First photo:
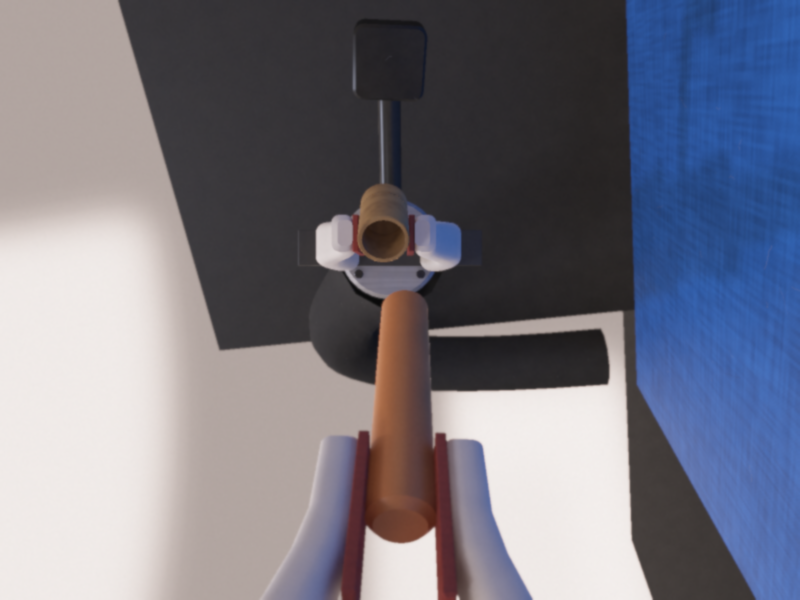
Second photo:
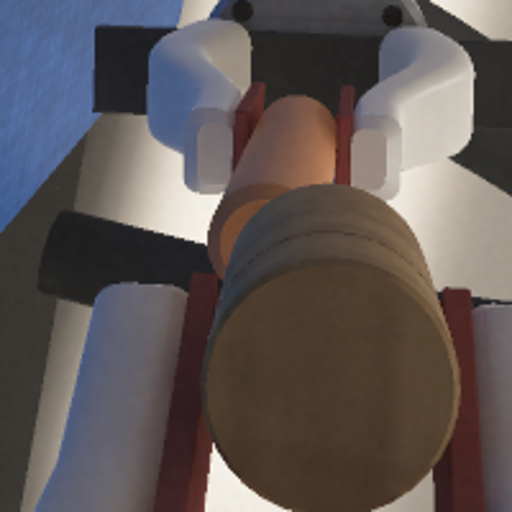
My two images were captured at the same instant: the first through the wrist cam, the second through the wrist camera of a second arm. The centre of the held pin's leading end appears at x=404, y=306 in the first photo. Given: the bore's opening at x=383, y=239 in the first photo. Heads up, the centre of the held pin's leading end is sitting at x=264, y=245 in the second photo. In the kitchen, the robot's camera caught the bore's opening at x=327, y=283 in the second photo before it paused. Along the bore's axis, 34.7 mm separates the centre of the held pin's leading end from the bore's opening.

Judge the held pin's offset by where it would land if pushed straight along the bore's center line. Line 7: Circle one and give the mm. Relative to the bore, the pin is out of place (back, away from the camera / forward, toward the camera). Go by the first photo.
Back, away from the camera, 4.7 mm

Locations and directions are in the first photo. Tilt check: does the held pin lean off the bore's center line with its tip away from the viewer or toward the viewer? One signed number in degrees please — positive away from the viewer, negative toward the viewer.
1

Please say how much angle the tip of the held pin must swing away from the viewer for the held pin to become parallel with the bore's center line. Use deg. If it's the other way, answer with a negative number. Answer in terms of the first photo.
-1

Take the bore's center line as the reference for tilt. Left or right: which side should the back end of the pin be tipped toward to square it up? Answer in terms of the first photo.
Right

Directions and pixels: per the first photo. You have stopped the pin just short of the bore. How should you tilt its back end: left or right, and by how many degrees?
Right, 2°

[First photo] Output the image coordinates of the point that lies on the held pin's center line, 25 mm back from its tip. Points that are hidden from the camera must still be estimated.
x=403, y=358

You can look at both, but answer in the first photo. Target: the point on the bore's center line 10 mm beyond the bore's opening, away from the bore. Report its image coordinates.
x=383, y=253

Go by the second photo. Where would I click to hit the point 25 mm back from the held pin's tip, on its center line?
x=278, y=199

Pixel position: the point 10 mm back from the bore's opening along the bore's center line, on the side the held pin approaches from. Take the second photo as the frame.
x=326, y=258

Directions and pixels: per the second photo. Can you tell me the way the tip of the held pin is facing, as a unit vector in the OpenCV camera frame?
[-0.05, 0.01, -1.00]

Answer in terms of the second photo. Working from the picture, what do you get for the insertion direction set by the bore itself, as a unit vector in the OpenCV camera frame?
[-0.01, -0.01, -1.00]

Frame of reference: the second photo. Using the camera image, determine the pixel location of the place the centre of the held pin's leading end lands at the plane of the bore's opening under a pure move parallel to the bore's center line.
x=251, y=330

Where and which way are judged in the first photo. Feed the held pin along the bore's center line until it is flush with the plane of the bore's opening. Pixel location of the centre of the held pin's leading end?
x=402, y=251
